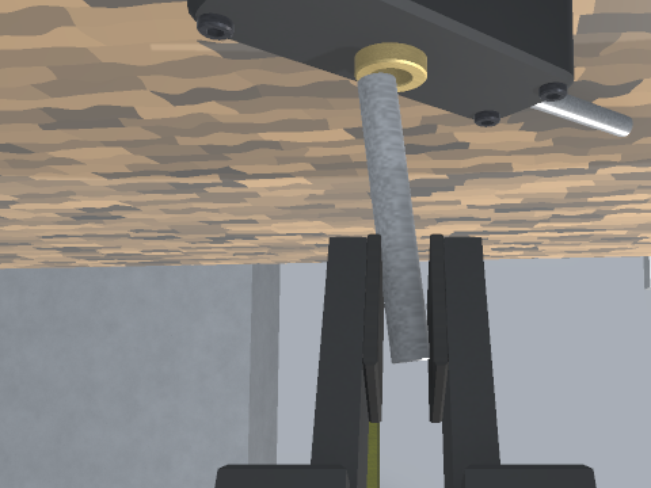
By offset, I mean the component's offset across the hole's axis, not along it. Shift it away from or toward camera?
Away

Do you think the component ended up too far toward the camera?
Yes

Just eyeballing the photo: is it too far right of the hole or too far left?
It's too far left.

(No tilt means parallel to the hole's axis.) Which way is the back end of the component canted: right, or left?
It's canted right.

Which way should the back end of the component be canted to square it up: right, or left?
It should be canted left.

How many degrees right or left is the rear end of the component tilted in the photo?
7° right.
